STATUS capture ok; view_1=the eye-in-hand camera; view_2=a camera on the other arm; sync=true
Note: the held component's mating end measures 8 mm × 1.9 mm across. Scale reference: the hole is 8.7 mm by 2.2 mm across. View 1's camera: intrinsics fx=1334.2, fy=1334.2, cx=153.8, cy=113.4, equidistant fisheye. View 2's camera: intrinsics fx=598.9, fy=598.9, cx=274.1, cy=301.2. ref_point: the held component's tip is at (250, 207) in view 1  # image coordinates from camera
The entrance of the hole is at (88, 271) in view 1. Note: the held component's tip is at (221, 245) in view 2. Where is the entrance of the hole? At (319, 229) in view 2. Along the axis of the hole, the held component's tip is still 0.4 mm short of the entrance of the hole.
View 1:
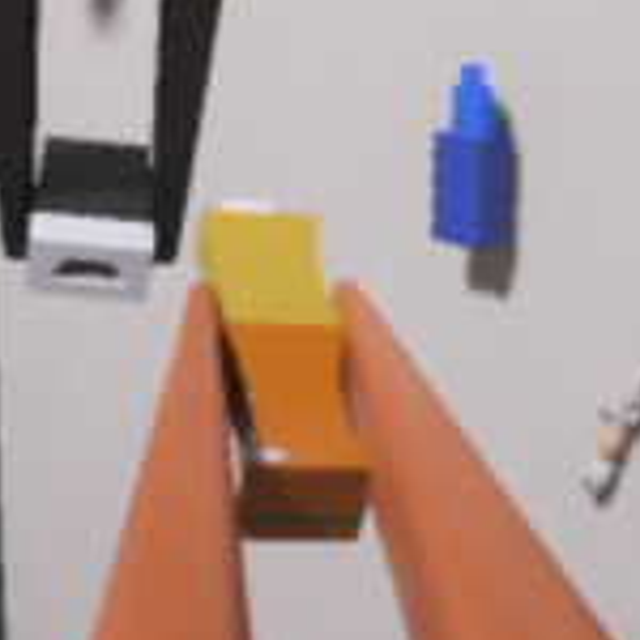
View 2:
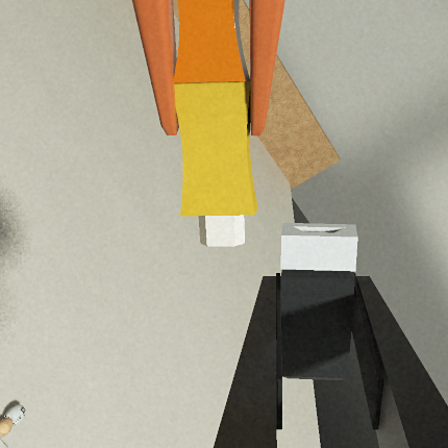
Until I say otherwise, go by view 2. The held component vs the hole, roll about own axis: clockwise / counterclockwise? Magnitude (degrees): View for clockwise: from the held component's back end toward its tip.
1° counterclockwise
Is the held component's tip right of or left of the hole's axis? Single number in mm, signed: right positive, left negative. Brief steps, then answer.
Tip at (221, 245), hole at (319, 229)
Gap along the axis ≈ 0.4 mm
Pushed straight in, it lands at (222, 247)
Its miss has a component of 97.2 px left
Scale that way ≈ 5.49 px/mm
Offset = 97.2 / 5.49 = 17.7 mm
So: -17.7
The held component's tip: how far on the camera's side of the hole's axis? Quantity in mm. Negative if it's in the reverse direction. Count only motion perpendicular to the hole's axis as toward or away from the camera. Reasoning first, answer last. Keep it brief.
View 2: tip at (221, 245), hole at (319, 229)
View 1: tip at (250, 207), hole at (88, 271)
Let g be the gap along the axis, d the offset away from view 2's camera, and s the offset to the right in view 2
s ≈ -17.7 mm
In view 2 it looks -3.2 mm out along the axis: 0.94 g + 0.34 d + 0.03 s = -3.2
In view 1 it looks -8.0 mm out along the axis: 0.47 g + 0.88 d + 0.02 s = -8.0
Solving: g = 0.4 mm, d = -8.9 mm
So: 8.9
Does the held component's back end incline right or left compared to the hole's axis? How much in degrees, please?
1° left
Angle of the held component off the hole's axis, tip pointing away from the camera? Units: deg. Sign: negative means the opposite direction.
-8
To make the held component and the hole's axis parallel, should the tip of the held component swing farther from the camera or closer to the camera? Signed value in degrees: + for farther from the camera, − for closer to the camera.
8
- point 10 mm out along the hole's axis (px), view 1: (86, 315)
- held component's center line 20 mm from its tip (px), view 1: (269, 317)
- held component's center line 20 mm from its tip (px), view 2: (215, 126)
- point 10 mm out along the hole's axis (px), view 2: (321, 177)
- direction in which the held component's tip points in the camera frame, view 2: [0.02, 0.94, 0.33]
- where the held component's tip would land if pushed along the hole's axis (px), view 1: (249, 205)
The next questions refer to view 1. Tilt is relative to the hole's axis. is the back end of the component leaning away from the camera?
yes
